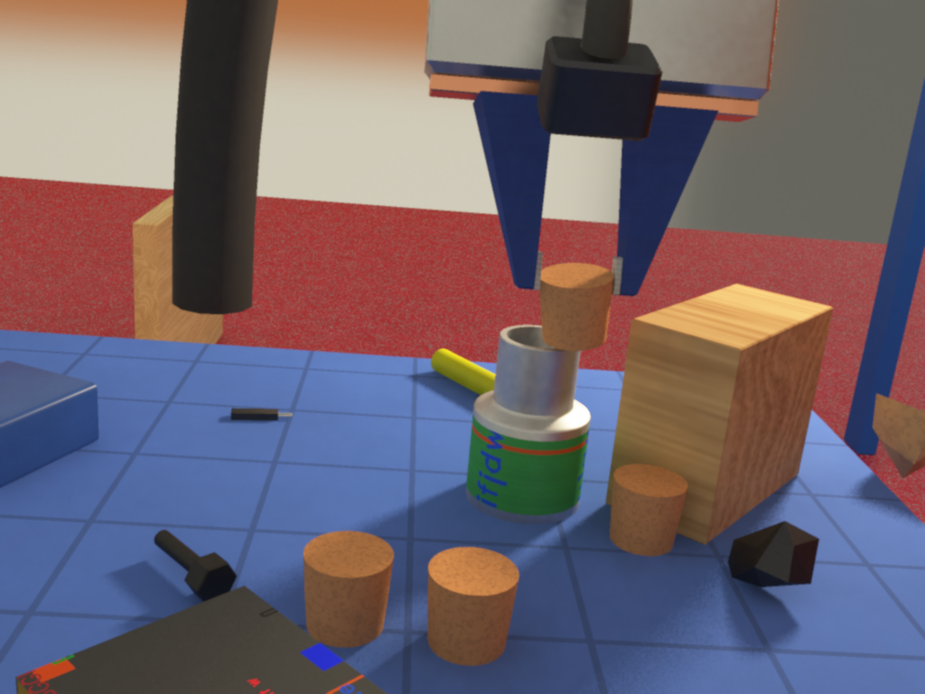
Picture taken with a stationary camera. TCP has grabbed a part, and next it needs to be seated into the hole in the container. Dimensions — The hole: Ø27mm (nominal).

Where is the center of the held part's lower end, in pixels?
(574, 337)
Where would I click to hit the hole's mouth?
(540, 337)
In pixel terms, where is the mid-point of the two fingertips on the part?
(575, 292)
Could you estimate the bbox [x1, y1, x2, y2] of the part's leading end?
[542, 325, 605, 350]
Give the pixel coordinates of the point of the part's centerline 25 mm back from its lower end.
(576, 277)
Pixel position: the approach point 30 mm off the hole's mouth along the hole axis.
(548, 263)
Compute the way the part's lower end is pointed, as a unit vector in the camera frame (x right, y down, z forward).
[0.02, 0.91, 0.41]
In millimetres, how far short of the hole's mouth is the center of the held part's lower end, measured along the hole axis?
2.9 mm
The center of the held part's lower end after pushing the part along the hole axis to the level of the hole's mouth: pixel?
(573, 345)
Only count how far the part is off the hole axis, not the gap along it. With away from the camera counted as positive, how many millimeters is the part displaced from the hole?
-5.1 mm
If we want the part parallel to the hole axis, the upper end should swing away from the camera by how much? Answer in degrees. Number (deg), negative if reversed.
6
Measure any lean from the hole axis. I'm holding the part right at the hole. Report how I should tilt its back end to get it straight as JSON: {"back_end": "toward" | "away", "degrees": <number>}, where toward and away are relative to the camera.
{"back_end": "away", "degrees": 6}
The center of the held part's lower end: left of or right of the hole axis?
right
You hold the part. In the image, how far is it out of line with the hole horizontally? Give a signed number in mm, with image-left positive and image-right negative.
-13.0 mm
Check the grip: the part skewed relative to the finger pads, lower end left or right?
right
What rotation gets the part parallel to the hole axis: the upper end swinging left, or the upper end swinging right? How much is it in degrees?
right, 5°
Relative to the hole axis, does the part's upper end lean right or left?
left
